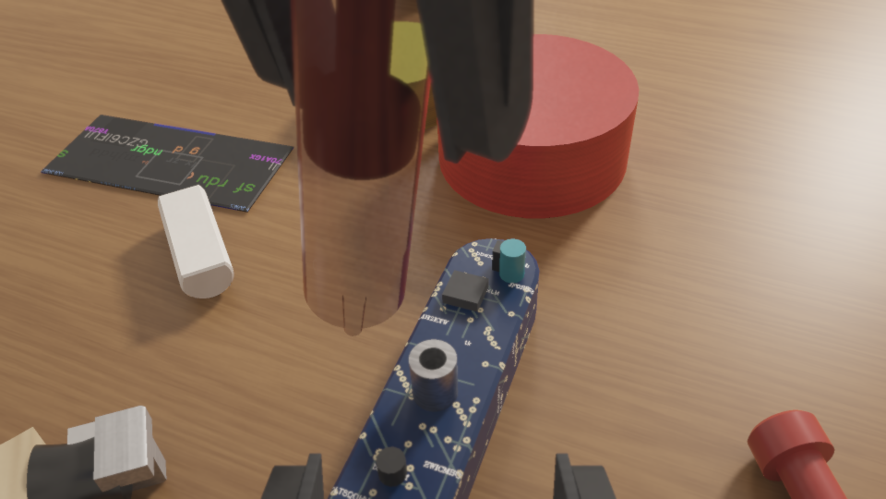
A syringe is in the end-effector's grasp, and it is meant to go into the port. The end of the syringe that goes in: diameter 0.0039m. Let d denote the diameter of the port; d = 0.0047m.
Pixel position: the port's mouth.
(432, 358)

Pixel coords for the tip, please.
(353, 328)

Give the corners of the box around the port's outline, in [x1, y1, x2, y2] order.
[418, 347, 446, 369]

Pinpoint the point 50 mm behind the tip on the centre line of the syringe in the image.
(362, 95)

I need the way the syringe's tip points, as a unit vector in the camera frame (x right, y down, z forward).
[-0.11, 0.65, 0.75]

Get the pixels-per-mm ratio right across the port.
6.0

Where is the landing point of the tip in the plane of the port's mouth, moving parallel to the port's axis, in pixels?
(354, 334)

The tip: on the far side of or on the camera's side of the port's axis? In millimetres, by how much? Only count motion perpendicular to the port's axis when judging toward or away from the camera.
Far side, 7.5 mm

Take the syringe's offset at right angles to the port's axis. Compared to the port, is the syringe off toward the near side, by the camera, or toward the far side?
Toward the far side, 7.5 mm.

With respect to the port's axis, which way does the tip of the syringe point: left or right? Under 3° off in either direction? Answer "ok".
Left

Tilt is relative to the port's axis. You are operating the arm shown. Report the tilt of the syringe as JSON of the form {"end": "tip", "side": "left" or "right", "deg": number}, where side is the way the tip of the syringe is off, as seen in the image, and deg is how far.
{"end": "tip", "side": "left", "deg": 8}

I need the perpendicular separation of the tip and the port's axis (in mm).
14.8 mm
